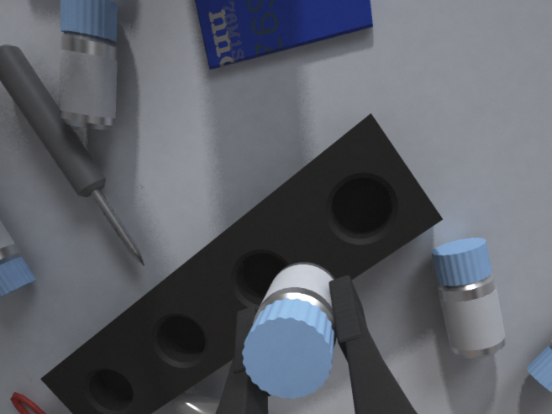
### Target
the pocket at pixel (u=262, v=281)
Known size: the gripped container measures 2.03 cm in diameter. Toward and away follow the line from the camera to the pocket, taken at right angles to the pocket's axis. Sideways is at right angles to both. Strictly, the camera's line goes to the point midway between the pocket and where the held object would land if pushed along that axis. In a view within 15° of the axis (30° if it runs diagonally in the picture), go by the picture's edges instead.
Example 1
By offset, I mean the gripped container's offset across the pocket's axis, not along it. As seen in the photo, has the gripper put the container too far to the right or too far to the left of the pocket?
It has put it too far to the right.

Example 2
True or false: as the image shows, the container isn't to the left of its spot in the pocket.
True

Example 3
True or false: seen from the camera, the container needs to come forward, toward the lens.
False

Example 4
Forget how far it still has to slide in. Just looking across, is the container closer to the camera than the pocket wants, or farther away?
closer

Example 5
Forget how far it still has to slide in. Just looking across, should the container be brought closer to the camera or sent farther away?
farther away
